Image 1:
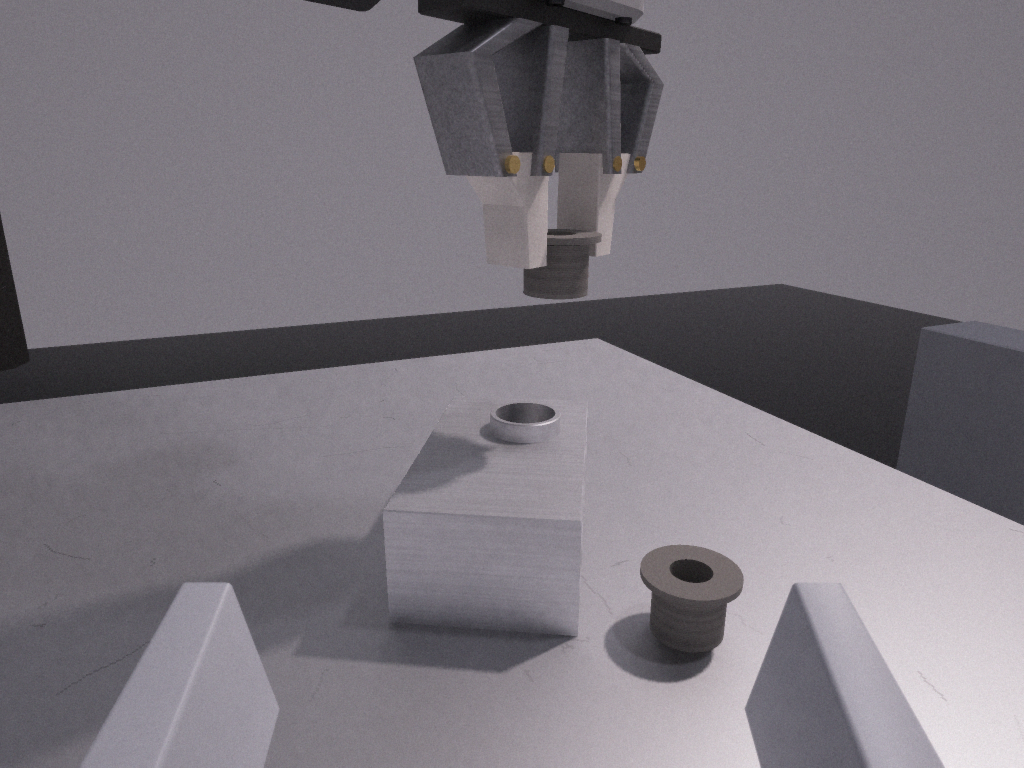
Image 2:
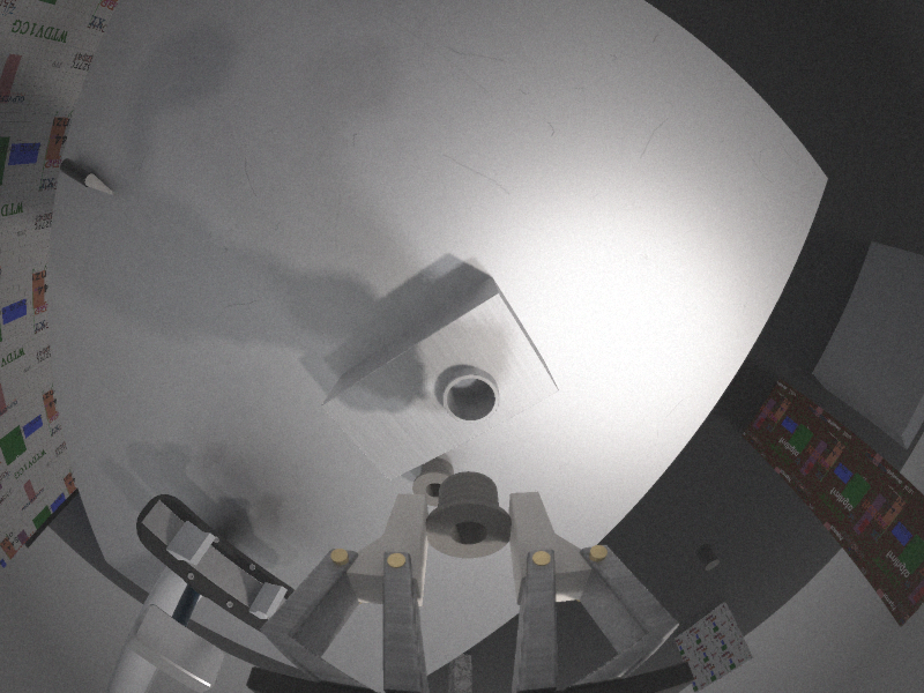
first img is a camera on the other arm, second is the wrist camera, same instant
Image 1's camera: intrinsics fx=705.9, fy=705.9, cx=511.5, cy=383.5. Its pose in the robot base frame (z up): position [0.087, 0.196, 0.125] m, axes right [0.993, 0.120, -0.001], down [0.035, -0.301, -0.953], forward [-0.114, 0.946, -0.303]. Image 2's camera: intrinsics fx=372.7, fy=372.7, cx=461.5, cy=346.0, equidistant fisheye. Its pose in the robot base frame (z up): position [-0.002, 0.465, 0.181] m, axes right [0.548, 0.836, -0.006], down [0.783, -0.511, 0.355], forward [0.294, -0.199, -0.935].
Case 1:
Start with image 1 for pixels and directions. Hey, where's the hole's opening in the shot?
(525, 412)
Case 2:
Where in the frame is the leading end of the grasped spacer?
(555, 293)
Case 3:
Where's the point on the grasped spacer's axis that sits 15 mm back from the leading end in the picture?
(556, 244)
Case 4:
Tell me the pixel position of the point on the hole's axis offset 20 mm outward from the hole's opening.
(525, 356)
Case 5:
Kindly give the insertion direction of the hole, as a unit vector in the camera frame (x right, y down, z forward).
[0.00, 0.95, 0.30]
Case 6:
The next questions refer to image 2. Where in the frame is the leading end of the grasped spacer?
(468, 493)
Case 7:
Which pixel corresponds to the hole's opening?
(471, 400)
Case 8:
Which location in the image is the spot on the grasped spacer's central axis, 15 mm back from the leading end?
(468, 525)
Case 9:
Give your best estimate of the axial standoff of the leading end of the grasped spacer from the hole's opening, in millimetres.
43 mm
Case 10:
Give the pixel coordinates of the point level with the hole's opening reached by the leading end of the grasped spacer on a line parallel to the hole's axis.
(467, 425)
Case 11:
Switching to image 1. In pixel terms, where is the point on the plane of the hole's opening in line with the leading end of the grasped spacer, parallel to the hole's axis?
(553, 422)
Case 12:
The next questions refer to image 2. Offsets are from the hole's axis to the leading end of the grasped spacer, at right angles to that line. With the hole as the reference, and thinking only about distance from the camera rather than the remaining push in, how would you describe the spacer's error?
Further from the camera than the target
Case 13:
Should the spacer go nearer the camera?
Yes
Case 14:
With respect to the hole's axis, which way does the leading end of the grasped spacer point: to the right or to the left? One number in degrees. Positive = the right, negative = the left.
0
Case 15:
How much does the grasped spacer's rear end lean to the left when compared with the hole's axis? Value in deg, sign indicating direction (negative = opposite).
0
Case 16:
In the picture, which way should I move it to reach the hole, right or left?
right
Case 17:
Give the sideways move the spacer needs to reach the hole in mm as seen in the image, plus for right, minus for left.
+2 mm
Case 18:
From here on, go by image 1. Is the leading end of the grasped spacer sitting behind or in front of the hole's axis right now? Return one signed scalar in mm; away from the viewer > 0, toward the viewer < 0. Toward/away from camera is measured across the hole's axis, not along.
-9
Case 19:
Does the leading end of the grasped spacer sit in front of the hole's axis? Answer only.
yes
